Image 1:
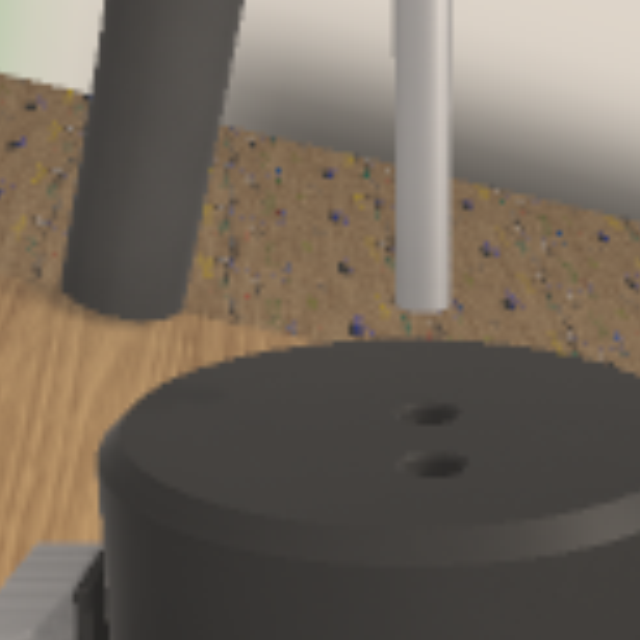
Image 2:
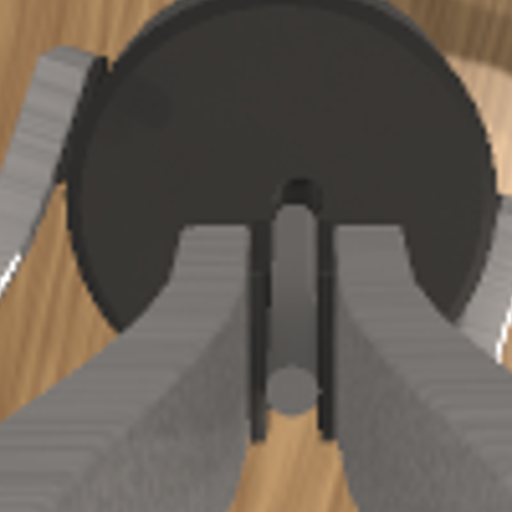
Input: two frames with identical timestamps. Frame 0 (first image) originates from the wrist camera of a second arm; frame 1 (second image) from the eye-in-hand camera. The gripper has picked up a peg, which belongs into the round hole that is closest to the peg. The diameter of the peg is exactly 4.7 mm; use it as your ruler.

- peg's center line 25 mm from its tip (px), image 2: [293, 286]
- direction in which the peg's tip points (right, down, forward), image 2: [-0.02, -0.25, 0.97]
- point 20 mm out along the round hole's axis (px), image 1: [429, 186]
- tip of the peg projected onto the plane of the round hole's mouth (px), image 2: [293, 203]
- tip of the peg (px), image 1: [423, 303]
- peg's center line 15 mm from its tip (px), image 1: [422, 128]
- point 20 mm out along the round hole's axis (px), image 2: [301, 238]
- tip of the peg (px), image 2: [294, 222]
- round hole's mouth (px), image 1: [428, 413]
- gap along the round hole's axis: 10.1 mm
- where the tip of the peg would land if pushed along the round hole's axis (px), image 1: [422, 415]
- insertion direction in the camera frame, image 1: [0.00, 0.92, 0.38]
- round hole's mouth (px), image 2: [299, 199]
